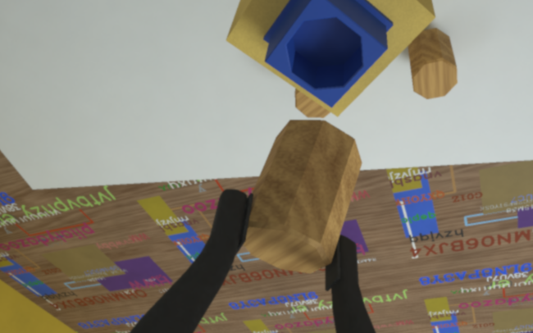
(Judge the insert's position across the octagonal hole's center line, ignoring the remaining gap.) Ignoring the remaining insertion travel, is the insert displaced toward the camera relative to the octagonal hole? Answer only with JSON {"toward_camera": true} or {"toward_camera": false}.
{"toward_camera": false}
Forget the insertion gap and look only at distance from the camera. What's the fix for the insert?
Move it toward the camera.
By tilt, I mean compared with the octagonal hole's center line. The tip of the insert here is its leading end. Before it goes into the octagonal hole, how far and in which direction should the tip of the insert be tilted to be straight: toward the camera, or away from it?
12° away from the camera
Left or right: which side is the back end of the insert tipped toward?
Left
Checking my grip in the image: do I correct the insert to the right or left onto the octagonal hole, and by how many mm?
Left, 1.0 mm
